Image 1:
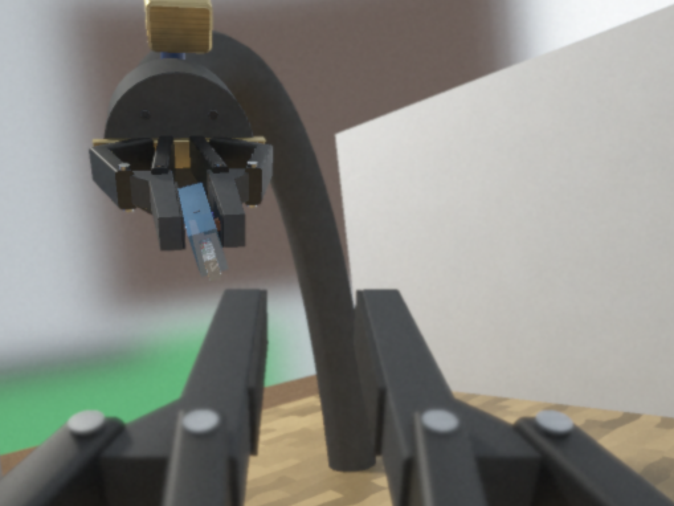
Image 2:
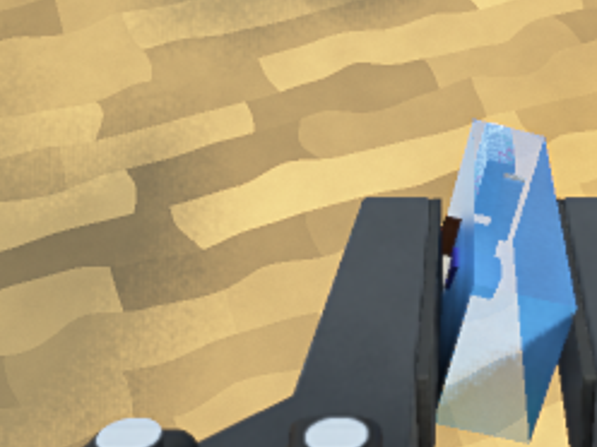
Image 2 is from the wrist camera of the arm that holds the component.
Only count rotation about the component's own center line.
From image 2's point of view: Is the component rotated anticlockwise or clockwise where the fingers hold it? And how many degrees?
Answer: clockwise, 15°
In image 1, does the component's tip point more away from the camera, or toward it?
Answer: toward
